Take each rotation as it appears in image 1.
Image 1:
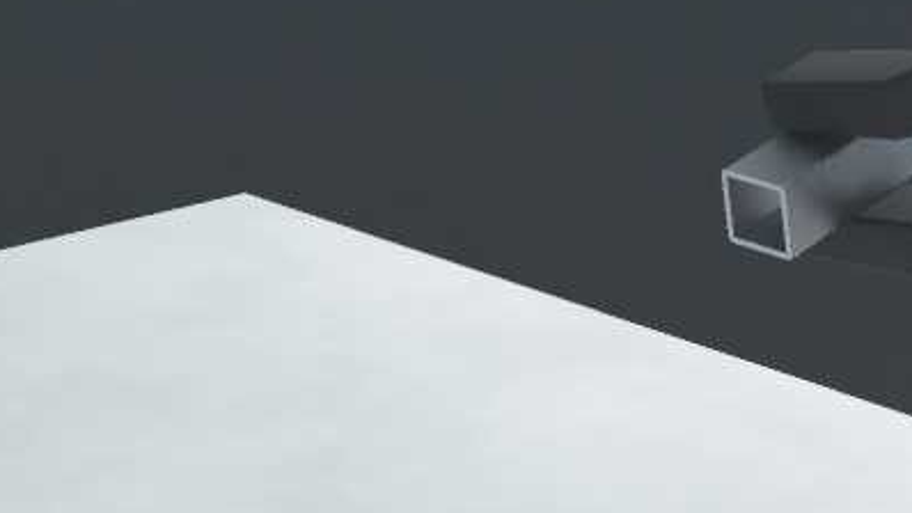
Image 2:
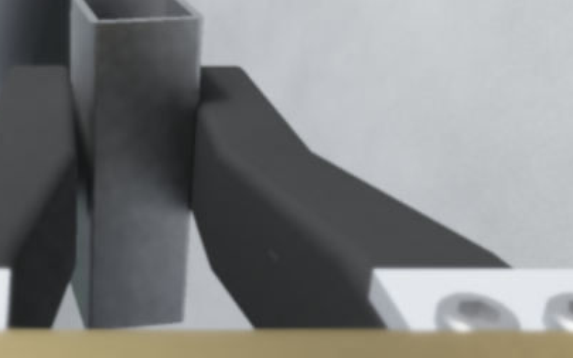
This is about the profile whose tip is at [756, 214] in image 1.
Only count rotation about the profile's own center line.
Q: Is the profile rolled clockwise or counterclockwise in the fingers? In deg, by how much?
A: Clockwise, 9 degrees
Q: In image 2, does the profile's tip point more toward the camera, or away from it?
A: Away
